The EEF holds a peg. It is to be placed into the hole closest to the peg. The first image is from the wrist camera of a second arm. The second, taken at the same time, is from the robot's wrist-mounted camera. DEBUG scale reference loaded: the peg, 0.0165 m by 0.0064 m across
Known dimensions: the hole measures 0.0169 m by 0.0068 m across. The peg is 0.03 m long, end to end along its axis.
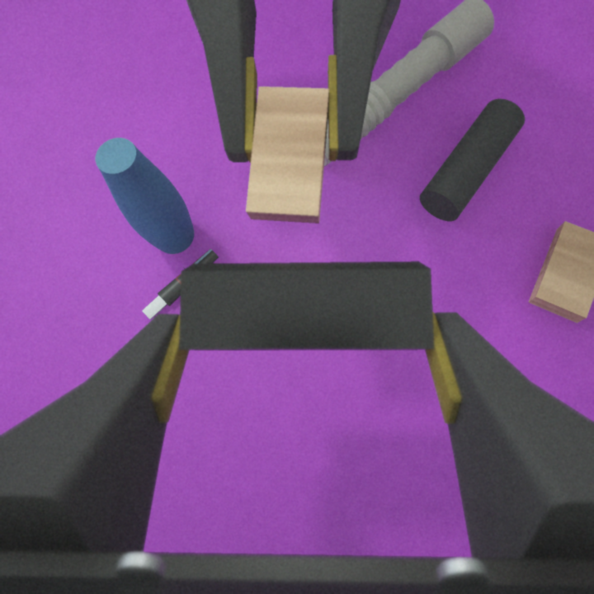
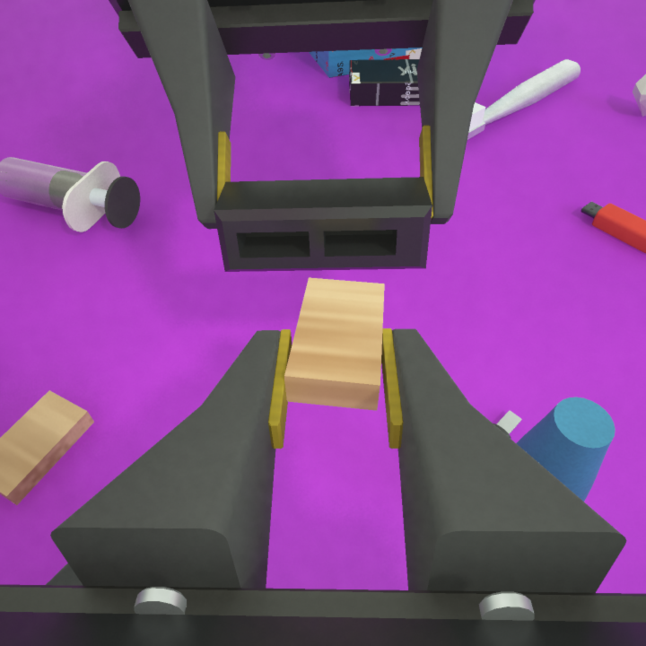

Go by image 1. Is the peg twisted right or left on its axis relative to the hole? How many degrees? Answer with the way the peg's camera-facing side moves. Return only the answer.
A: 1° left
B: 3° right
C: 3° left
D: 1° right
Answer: C

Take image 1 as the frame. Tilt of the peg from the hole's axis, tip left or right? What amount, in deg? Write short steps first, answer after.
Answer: Tip at (283, 217)
30 mm back along its center line: (294, 96)
If it were straight, that would be at (283, 96)
The difference has a component of 11.3 px right
At about 4.17 px/mm, that's 11.3 / 4.17 = 2.7 mm
Its rear end leans asin(2.7 / 30) = 5° that way, so its tip points left
Answer: left, 5°

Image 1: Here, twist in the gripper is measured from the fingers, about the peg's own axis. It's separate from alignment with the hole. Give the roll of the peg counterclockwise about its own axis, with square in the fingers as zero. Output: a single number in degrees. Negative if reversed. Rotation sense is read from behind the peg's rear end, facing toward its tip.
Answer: -3

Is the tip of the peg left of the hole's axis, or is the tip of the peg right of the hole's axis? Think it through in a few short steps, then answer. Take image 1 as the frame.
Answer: Tip at (283, 217), hole at (265, 268)
Gap along the axis ≈ 12.8 mm
Pushed straight in, it lands at (283, 272)
Its miss has a component of 17.6 px right
Scale that way ≈ 4.49 px/mm
Offset = 17.6 / 4.49 = 3.9 mm
Answer: right

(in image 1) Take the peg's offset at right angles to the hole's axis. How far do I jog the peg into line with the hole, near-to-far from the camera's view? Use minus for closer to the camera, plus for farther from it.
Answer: -4.6 mm

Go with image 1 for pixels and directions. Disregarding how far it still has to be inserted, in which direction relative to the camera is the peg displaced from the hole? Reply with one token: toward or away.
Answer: away
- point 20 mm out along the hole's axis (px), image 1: (266, 180)
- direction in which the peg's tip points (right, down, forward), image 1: [-0.09, 0.99, -0.13]
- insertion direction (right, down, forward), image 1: [0.00, 0.99, -0.14]
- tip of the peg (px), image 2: (345, 292)
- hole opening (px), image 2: (360, 243)
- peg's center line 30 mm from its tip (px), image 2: (331, 391)
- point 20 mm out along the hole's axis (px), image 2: (363, 293)
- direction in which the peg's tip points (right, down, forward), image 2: [0.12, -0.61, 0.78]
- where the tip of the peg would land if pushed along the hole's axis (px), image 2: (345, 261)
